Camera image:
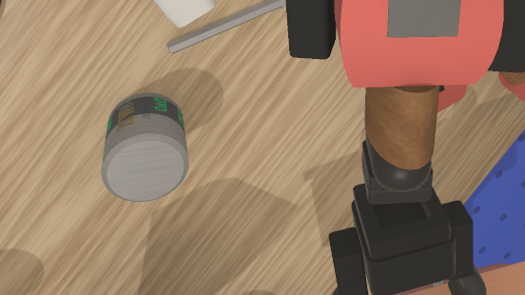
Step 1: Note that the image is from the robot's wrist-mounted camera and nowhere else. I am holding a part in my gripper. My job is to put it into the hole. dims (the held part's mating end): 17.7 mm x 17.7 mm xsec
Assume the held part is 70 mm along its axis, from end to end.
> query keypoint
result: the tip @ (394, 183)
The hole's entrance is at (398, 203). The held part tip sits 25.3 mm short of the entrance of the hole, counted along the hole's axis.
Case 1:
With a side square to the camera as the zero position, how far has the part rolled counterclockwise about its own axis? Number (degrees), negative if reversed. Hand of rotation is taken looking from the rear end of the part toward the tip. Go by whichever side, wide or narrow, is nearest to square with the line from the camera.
12
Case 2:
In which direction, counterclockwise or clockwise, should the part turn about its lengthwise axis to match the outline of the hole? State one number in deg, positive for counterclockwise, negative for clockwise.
6
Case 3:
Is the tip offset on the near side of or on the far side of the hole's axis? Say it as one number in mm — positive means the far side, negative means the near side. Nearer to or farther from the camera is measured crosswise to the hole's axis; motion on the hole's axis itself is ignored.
-17.4
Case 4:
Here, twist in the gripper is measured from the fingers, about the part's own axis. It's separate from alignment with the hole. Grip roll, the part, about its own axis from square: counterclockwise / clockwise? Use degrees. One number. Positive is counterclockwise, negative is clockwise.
13
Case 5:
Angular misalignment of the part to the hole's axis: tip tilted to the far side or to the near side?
Near side
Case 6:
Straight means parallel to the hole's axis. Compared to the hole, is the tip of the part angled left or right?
Left.
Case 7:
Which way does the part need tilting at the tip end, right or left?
Right
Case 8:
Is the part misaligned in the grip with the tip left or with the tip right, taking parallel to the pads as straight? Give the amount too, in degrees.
0°
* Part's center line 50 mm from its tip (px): (404, 21)
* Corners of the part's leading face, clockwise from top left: (362, 167), (416, 164), (429, 201), (369, 204)
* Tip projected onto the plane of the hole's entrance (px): (400, 245)
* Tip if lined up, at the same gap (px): (393, 145)
